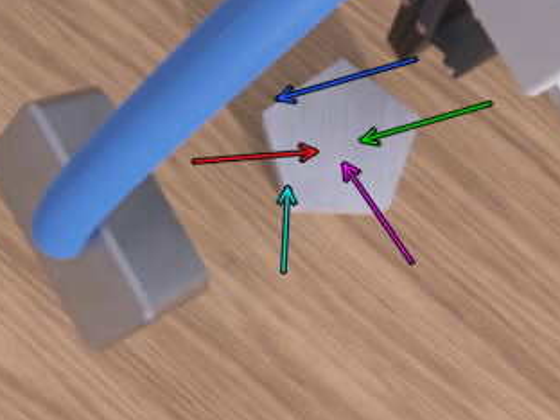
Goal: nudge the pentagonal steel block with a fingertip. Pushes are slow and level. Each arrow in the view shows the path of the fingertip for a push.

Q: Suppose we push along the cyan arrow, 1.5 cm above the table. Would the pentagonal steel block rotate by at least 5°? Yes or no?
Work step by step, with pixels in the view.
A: The push goes from (283, 271) to (287, 188).
In the view, it goes mostly up.
The center of mass is at (336, 147).
The push's line passes left of the center of mass.
Pushing up, left of the center of mass, turns it clockwise.
Answer: Yes
